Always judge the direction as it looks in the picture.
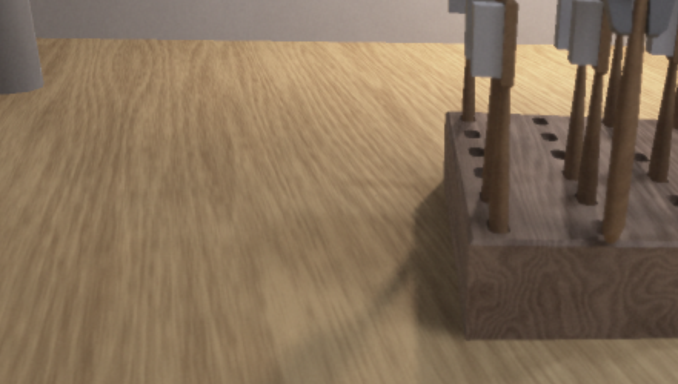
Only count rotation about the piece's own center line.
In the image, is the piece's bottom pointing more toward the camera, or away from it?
Away

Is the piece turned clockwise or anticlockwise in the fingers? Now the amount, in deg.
28.5° clockwise

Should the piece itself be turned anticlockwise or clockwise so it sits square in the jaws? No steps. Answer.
Anticlockwise
